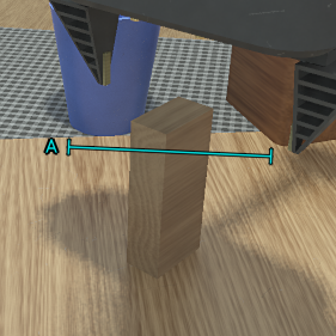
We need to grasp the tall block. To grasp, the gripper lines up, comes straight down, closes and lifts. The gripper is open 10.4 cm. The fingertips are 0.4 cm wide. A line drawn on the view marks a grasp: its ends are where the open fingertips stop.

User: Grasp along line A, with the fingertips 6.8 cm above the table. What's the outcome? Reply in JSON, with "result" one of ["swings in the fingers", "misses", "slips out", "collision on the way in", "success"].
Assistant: {"result": "success"}
